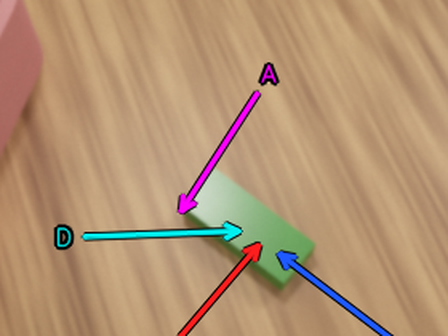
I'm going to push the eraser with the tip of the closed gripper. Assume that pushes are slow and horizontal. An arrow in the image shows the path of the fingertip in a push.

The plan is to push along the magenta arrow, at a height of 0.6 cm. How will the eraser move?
It slides, and turns counterclockwise by about 40° (seen from above).
